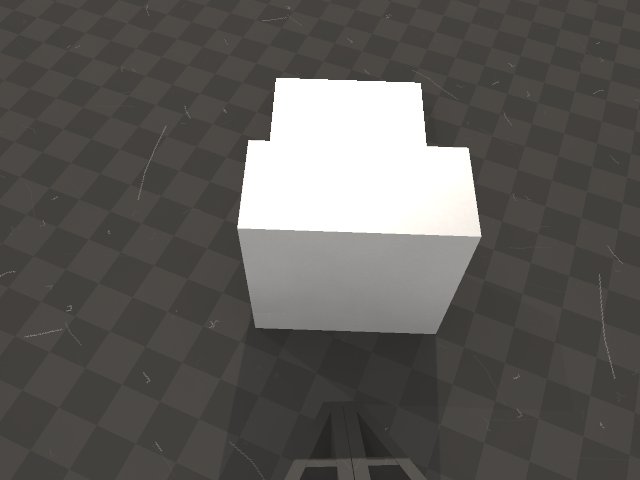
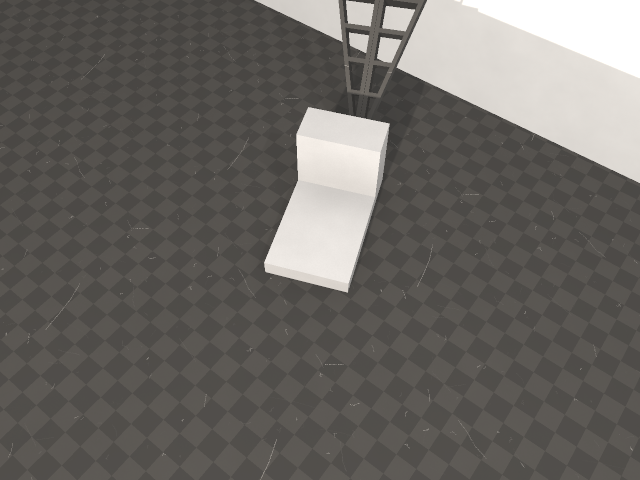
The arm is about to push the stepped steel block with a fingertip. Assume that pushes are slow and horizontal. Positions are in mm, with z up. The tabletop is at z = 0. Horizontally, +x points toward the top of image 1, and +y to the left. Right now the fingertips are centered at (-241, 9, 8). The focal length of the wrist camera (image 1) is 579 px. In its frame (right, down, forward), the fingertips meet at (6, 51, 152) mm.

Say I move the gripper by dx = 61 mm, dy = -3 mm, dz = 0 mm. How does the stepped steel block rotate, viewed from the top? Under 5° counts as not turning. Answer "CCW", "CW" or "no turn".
no turn

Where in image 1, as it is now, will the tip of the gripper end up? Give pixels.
(347, 239)

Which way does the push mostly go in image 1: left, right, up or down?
up

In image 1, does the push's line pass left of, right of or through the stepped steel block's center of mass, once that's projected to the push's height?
Through it
